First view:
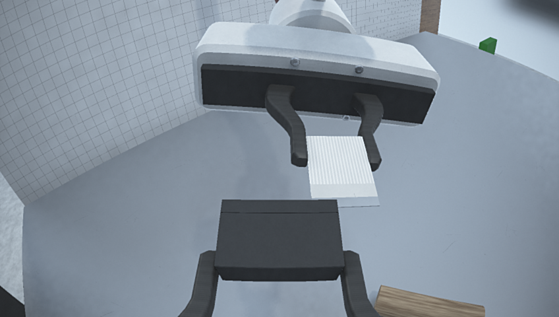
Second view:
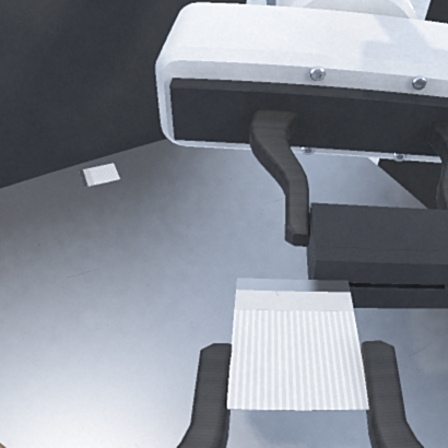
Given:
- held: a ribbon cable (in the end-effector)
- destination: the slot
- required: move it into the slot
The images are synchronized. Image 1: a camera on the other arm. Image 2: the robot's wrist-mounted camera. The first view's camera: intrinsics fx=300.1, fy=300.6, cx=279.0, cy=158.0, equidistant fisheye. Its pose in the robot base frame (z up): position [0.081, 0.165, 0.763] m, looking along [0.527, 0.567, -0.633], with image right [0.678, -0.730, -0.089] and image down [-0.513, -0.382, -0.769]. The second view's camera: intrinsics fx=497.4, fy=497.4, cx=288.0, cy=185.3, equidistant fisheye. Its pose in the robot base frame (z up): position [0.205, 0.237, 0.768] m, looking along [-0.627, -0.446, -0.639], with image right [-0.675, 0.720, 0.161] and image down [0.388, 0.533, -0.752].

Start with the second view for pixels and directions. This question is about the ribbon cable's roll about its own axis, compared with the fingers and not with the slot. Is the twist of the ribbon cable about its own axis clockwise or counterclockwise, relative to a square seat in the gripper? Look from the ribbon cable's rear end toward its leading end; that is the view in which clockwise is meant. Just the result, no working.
Clockwise

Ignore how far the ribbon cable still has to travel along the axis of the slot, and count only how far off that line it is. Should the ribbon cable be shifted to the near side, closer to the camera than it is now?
No

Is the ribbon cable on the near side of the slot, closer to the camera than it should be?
Yes

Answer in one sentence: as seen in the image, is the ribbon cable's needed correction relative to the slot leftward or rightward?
Its needed correction is rightward.

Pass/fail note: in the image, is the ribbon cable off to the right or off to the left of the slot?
Off to the left

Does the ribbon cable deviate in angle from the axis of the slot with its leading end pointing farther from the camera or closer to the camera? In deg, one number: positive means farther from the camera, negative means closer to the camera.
0

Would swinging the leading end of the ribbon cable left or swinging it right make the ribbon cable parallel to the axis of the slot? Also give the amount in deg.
1° right

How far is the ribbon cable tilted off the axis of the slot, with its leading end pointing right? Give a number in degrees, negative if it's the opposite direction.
-1

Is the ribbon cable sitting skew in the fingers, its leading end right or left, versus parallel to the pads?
Left
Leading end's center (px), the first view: [347, 207]
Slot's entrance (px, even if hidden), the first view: [279, 210]
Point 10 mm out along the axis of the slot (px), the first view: [279, 187]
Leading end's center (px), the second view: [292, 280]
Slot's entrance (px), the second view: [395, 286]
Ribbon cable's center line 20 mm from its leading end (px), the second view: [296, 347]
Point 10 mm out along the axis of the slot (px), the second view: [403, 317]
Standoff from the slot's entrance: 0.4 mm
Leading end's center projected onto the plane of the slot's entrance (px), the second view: [292, 279]
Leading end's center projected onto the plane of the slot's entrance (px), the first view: [347, 207]
